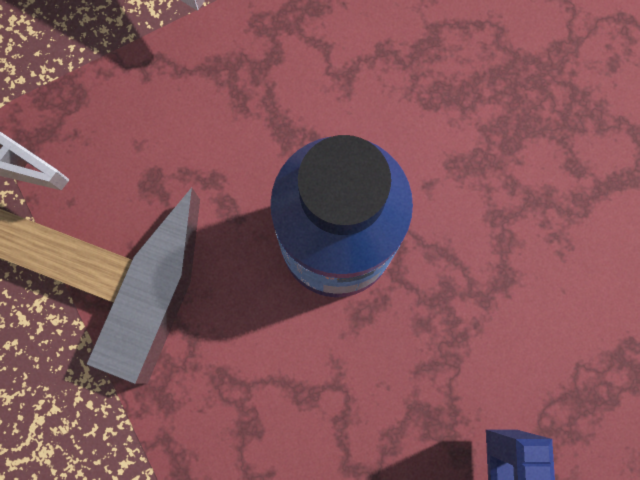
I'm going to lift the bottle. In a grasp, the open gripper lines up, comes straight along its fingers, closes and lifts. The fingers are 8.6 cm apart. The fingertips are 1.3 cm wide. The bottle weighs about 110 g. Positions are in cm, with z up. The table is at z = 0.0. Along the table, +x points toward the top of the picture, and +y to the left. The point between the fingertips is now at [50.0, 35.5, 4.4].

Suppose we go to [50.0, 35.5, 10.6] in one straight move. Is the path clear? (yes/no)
yes
